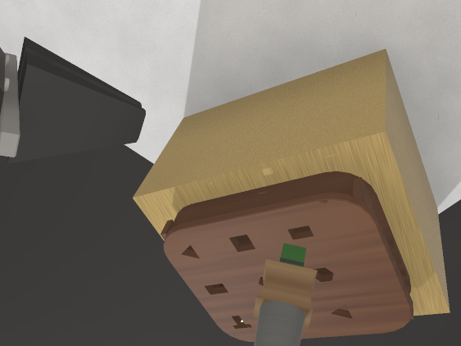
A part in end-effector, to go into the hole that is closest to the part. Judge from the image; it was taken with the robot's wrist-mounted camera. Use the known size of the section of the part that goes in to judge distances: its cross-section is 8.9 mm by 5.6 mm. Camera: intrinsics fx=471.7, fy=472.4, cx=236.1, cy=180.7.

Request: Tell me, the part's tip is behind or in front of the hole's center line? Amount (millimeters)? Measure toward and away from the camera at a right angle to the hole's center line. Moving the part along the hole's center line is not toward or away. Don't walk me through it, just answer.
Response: in front, 0.5 mm

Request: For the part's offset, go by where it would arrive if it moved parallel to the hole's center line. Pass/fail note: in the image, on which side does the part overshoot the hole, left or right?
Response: Left

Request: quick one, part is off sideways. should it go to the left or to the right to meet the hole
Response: to the right

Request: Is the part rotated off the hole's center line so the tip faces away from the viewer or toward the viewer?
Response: away

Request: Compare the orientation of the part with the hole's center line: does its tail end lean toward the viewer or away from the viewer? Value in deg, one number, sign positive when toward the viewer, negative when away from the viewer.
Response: 6.8

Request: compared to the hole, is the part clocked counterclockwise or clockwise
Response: clockwise
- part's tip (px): [293, 250]
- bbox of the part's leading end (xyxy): [282, 243, 305, 258]
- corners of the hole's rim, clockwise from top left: [287, 229], [308, 225], [314, 236], [293, 239]
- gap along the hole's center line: 10.9 mm
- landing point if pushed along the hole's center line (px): [297, 231]
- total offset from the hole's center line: 1.4 mm
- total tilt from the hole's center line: 6.8°
